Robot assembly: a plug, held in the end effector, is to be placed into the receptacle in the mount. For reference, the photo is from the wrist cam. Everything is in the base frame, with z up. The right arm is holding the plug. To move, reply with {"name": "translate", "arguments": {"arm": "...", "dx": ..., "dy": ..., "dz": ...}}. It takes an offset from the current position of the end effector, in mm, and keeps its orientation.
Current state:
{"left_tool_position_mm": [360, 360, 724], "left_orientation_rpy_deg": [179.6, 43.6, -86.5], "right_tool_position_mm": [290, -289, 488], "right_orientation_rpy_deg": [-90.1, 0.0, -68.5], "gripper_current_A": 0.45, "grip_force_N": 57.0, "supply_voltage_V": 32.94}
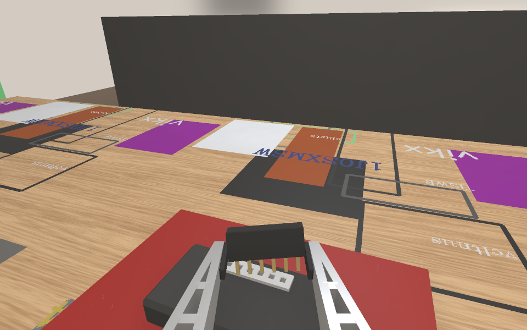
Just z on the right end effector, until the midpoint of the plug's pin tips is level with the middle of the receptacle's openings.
{"name": "translate", "arguments": {"arm": "right", "dx": 0, "dy": 0, "dz": -3}}
